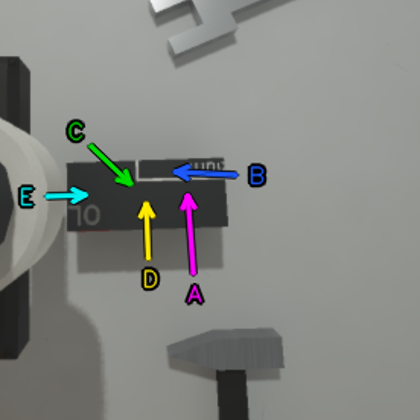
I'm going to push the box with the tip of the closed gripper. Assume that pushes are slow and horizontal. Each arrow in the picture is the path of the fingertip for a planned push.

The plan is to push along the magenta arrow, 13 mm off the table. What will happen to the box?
It slides, and turns counterclockwise by about 30° (seen from above).
